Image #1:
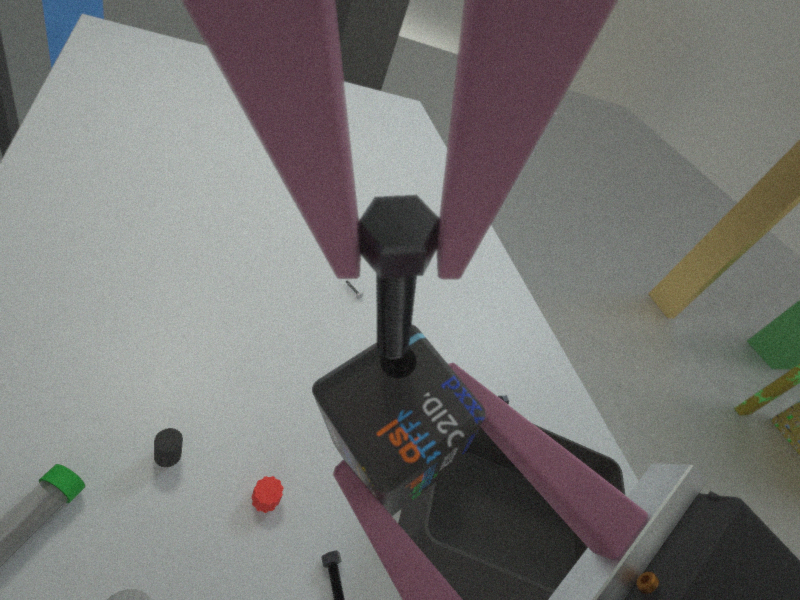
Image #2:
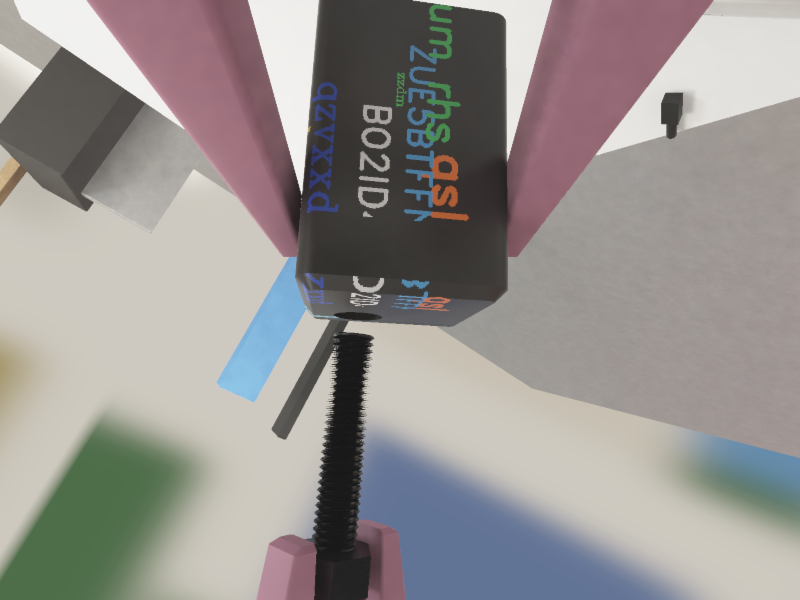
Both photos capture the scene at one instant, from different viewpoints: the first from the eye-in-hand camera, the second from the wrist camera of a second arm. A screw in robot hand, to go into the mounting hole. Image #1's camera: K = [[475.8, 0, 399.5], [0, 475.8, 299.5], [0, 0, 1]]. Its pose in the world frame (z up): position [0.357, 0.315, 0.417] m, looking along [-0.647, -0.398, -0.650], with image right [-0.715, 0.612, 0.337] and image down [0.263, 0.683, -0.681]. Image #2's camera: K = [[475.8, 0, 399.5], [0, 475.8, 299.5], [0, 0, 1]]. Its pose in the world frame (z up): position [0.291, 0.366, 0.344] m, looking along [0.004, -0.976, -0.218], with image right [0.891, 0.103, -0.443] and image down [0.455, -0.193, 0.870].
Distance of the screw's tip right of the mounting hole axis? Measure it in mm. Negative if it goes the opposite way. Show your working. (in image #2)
Leading end at x=354, y=334, mounting hole at x=358, y=316
Gap along the axis ≈ 3.1 mm
Pushed straight in, it lands at x=354, y=318
Its miss has a component of 3.0 px left
Scale that way ≈ 5.36 px/mm
Offset = 3.0 / 5.36 = 0.6 mm
So: -0.6
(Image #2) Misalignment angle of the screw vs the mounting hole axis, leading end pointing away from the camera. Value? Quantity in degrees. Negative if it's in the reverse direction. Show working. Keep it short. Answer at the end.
If it were straight, the screw would be seen about 83° from end-on
It's seen about 84° from end-on
Its back end leans 84 - 83 = 1° away from the camera, so its leading end points toward the camera
So: -1
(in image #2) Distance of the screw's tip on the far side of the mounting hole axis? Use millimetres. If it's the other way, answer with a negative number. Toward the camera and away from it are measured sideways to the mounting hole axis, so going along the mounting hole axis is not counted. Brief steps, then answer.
Image #2: leading end at x=354, y=334, mounting hole at x=358, y=316
Image #1: leading end at x=392, y=345, mounting hole at x=398, y=361
Let g be the gap along the axis, d the offset away from image #2's camera, and s the offset to the right in image #2
s ≈ -0.6 mm
In image #2 it looks 3.5 mm out along the axis: 0.99 g + 0.16 d = 3.5
In image #1 it looks 3.7 mm out along the axis: 0.4 g + 0.71 d - 0.58 s = 3.7
Solving: g = 3.1 mm, d = 3.0 mm
So: +3.0
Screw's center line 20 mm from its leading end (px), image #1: x=395, y=300
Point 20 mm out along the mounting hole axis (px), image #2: x=351, y=428
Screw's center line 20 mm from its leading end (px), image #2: x=343, y=444
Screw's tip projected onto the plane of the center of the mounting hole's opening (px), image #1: x=392, y=350
